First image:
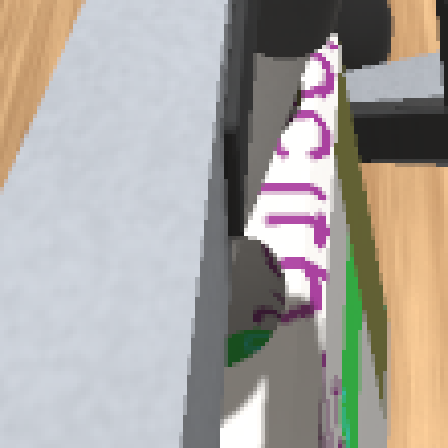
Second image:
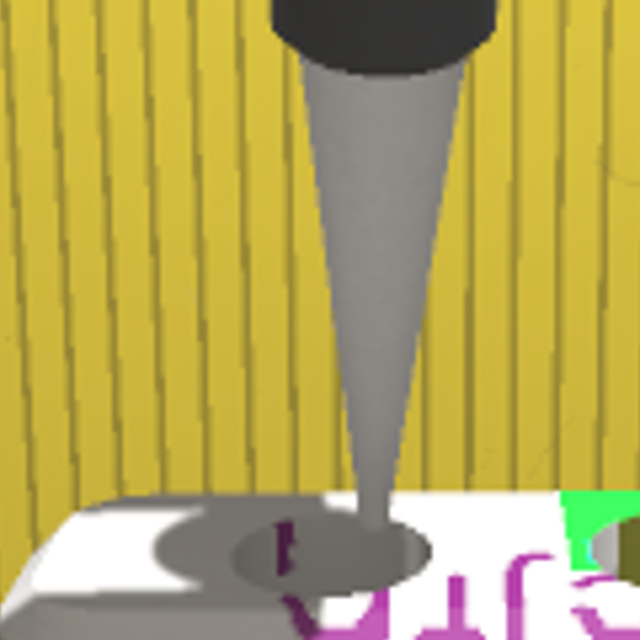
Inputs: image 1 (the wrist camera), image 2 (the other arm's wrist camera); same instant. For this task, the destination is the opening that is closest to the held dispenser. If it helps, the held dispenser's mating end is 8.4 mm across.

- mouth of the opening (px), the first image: (227, 298)
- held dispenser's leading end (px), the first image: (226, 257)
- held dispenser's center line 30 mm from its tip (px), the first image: (275, 23)
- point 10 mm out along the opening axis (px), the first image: (210, 226)
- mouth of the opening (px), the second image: (331, 553)
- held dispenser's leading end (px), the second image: (373, 521)
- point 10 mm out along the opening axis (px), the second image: (327, 392)
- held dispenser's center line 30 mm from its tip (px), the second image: (382, 55)
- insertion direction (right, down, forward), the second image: [0.01, 0.97, 0.25]
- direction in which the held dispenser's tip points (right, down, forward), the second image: [-0.03, 0.85, 0.53]
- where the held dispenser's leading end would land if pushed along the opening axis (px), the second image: (374, 552)
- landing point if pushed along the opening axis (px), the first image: (229, 271)

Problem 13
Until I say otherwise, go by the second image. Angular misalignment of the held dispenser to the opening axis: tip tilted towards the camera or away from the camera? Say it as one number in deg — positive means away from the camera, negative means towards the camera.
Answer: 18

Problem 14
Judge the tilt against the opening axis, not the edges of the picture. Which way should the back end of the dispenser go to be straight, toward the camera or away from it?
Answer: Away from the camera, by 18°.
